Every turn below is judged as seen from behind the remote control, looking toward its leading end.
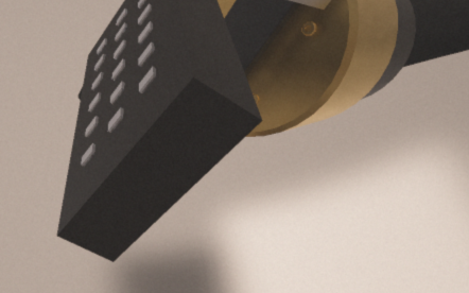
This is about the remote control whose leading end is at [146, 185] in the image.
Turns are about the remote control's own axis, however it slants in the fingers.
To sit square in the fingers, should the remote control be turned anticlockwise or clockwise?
Clockwise
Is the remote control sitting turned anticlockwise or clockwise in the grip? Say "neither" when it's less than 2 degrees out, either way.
Anticlockwise
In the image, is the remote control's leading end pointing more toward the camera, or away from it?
Toward
